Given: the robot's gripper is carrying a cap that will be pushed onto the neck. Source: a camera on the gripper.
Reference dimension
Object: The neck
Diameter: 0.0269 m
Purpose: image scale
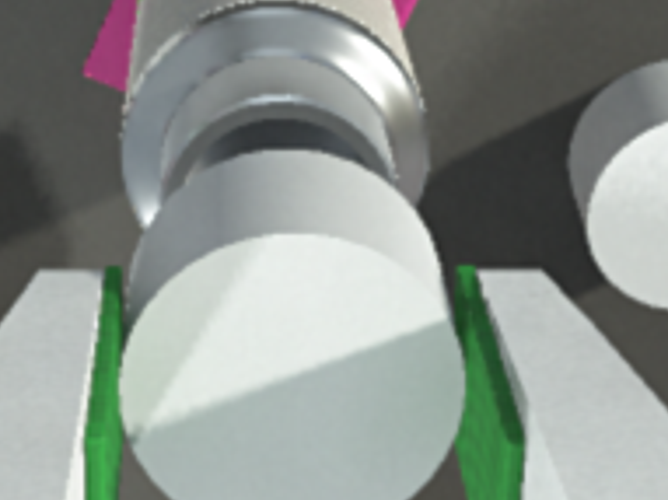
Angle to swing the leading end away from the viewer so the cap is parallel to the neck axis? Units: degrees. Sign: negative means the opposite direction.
0
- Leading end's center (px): (284, 294)
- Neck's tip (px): (279, 212)
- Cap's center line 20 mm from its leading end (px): (291, 385)
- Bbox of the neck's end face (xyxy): [163, 101, 395, 316]
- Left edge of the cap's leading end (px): (129, 307)
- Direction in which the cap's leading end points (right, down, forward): [0.00, -0.44, 0.90]
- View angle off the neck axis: 22 degrees
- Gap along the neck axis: 2.06 cm
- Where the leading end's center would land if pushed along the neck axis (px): (278, 217)
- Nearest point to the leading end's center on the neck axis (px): (285, 289)
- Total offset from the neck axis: 0.07 cm
